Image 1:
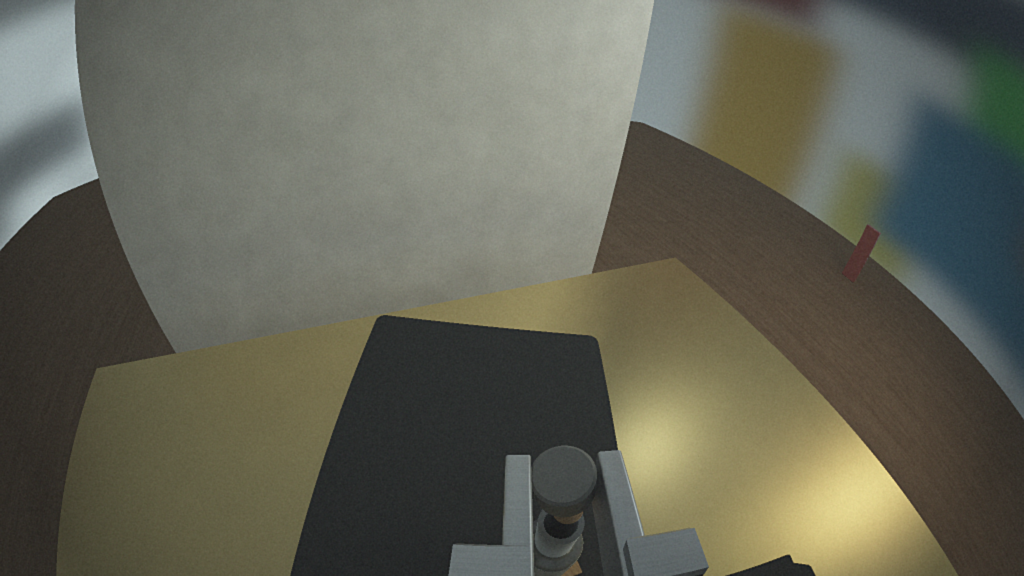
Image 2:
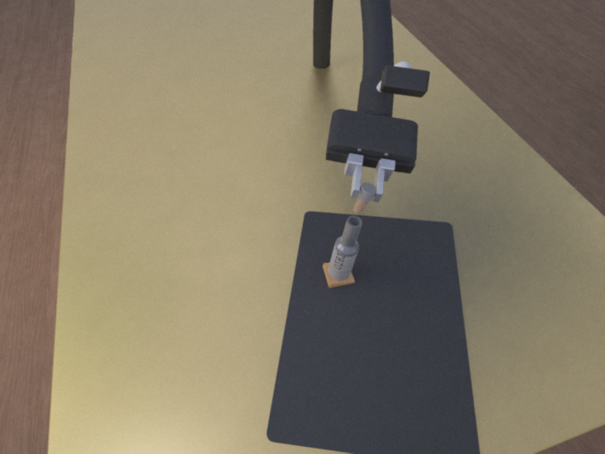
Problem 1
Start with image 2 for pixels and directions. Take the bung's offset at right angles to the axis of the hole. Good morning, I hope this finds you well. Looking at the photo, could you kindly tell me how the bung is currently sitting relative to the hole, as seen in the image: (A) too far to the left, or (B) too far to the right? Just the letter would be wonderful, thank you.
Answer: A
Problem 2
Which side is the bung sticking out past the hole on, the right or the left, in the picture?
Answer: left
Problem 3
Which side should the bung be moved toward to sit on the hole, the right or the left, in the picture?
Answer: right
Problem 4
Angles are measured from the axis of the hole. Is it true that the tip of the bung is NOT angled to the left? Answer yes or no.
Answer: no
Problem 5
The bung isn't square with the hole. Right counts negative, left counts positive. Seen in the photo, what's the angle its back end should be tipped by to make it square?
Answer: 8°
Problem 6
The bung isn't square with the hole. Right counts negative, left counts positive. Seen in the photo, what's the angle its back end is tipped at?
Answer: -8°
